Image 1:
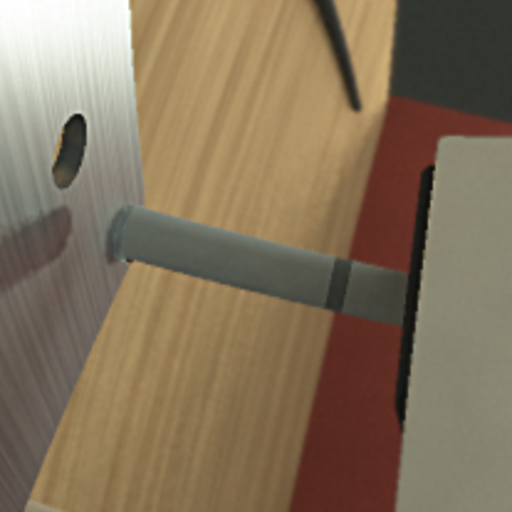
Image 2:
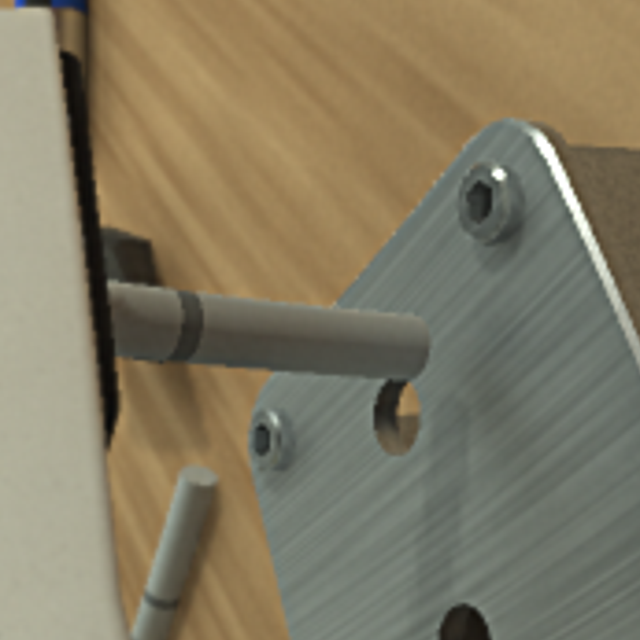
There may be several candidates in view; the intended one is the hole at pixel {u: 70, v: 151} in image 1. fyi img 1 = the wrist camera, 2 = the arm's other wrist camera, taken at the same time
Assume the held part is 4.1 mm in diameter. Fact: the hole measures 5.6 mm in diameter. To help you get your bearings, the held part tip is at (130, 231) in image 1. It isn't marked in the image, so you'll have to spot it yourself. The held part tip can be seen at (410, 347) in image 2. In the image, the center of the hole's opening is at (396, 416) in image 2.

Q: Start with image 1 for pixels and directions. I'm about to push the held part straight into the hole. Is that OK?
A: No. Swing the held part's tail end 5° towards the camera, pivoting on its leading end. Shift the held part 4.4 mm up in the image and 6.9 mm towards the camera. Then slide it straight in.
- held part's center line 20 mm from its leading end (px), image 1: (382, 295)
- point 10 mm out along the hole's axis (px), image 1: (199, 188)
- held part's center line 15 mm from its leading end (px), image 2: (199, 328)
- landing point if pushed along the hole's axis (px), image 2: (457, 346)
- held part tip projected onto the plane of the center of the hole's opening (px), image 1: (87, 218)
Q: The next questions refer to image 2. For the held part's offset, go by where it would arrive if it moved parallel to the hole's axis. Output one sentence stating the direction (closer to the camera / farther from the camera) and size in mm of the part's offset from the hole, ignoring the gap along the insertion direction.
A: The part is 6.8 mm closer to the camera.
